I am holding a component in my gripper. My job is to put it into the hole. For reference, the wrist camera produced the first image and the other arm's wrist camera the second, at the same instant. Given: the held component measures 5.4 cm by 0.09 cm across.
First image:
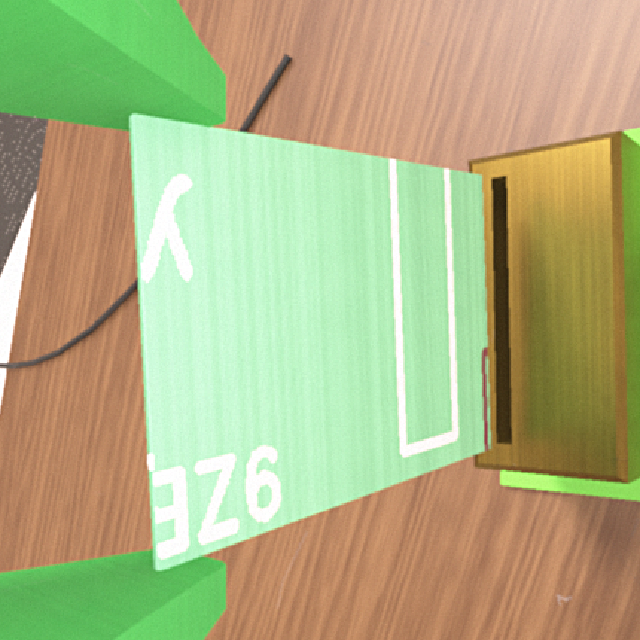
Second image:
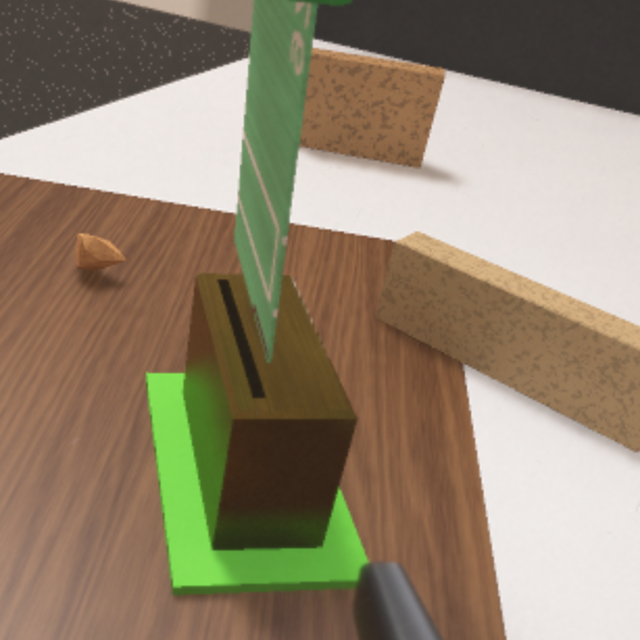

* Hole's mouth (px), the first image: [501, 309]
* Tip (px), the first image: [484, 313]
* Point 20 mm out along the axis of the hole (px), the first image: [460, 306]
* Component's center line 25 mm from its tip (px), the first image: [417, 319]
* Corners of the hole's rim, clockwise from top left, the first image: [491, 177], [506, 175], [511, 444], [496, 443]
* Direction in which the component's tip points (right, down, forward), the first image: [0.74, -0.07, 0.67]
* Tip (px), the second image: [250, 295]
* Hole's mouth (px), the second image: [239, 332]
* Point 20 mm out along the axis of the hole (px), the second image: [249, 264]
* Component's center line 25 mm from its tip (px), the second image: [259, 206]
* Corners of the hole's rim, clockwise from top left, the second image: [217, 279], [228, 279], [266, 397], [252, 397]
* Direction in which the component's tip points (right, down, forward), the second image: [-0.04, 0.78, 0.63]
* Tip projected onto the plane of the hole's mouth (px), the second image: [244, 334]
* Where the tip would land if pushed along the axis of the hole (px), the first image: [507, 314]
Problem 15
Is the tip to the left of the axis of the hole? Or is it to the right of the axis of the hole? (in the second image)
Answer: Right
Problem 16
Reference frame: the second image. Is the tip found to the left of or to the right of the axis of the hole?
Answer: Right
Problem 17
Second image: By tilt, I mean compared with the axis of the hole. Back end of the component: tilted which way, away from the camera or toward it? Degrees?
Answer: Toward the camera, 5°
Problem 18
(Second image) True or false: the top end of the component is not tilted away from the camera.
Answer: True
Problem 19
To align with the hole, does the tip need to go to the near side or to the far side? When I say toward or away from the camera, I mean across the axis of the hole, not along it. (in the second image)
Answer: Far side
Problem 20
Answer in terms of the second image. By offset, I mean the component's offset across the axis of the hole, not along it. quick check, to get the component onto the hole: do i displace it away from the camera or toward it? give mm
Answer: away from the camera, 1 mm
